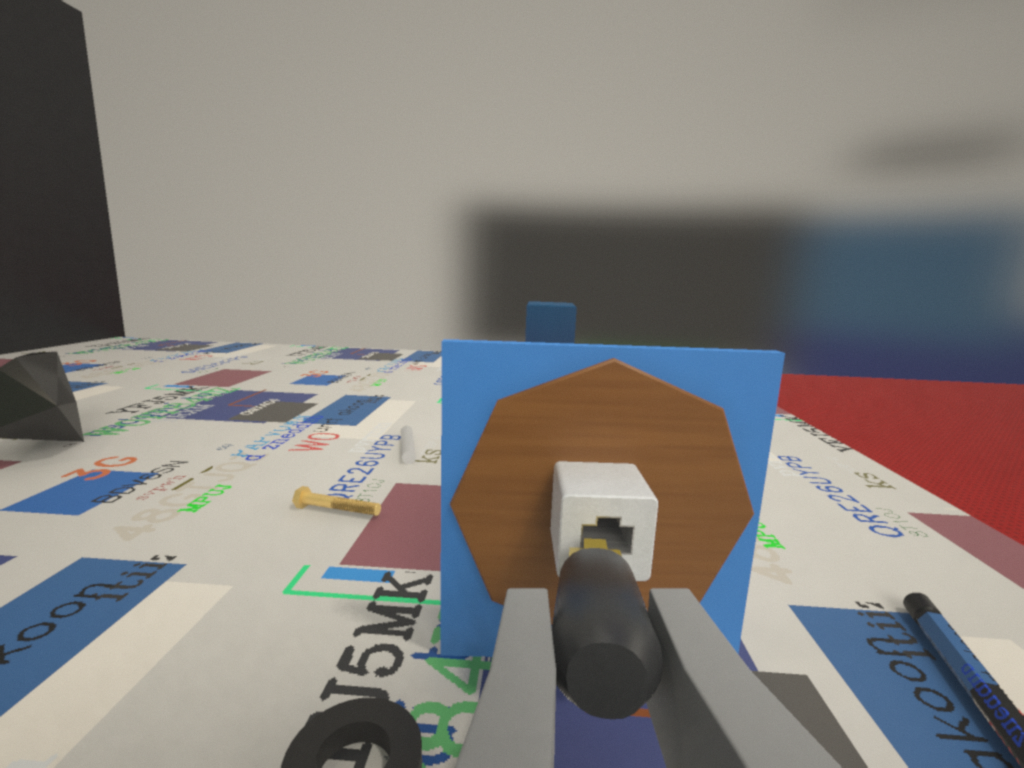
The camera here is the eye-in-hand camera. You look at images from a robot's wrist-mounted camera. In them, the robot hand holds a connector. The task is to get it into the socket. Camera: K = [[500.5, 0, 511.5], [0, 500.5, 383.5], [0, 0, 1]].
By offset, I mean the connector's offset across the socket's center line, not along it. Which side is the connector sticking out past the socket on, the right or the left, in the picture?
left
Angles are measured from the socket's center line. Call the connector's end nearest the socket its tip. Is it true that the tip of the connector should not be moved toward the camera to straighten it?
No
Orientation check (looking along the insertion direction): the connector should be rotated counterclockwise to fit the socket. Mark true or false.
False
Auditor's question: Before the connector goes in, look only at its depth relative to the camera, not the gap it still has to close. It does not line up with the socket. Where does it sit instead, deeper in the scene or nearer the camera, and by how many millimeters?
Deeper in the scene, 2.5 mm
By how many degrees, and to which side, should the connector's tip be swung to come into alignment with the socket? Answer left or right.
1.9 degrees, left
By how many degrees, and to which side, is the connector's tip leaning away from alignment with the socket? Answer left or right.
1.9 degrees, right
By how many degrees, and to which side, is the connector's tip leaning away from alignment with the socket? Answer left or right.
1.9 degrees, right
